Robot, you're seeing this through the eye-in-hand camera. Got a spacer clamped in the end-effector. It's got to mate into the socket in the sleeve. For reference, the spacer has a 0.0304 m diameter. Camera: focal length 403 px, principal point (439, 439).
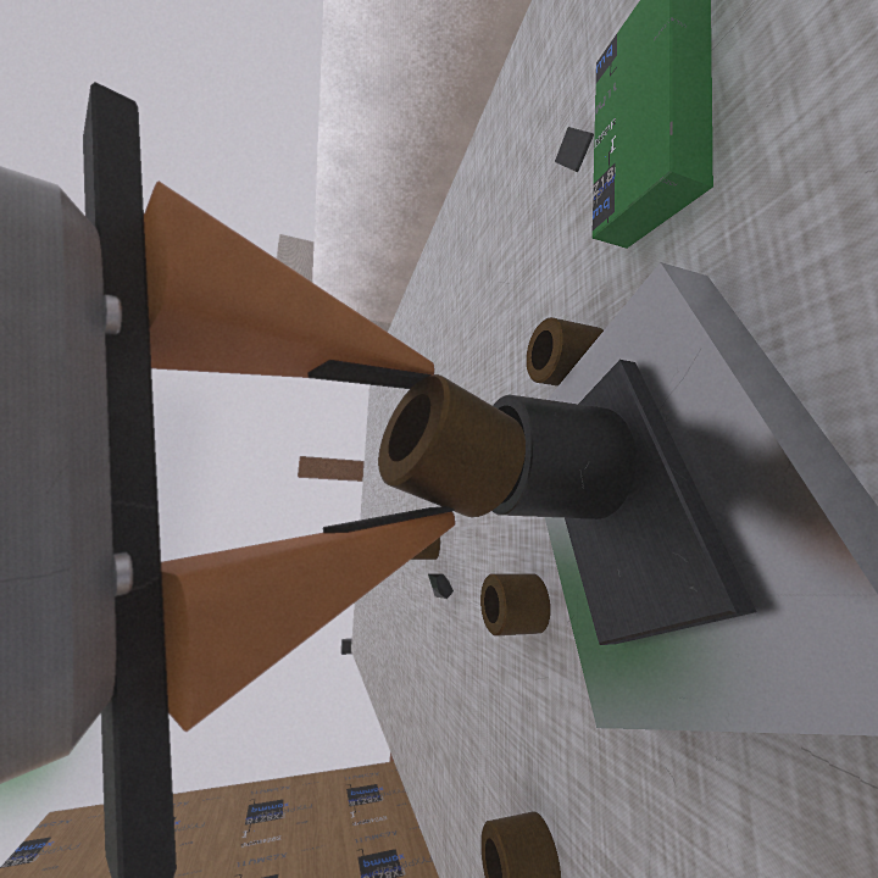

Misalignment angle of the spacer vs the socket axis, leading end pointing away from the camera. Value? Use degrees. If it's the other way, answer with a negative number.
13
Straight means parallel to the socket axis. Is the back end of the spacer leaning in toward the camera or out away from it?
toward
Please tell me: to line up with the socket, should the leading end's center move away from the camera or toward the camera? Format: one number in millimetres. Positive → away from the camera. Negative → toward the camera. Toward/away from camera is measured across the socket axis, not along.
15.6
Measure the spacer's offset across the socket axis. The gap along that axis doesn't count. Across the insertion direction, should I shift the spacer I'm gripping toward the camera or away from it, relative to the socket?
I should shift it away from the camera.
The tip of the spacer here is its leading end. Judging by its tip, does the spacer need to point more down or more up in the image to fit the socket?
up
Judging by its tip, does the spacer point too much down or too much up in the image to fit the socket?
down
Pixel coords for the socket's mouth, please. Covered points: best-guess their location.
(500, 454)
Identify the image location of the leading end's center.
(484, 464)
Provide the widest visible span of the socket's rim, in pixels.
99
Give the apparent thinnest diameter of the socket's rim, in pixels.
44
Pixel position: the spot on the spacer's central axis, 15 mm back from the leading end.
(442, 444)
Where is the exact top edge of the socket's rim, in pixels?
(504, 405)
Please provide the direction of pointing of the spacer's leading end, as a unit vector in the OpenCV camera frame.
[0.79, 0.39, 0.47]
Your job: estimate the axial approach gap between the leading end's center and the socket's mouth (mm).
12.3
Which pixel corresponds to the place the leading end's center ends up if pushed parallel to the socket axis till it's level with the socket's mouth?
(523, 467)
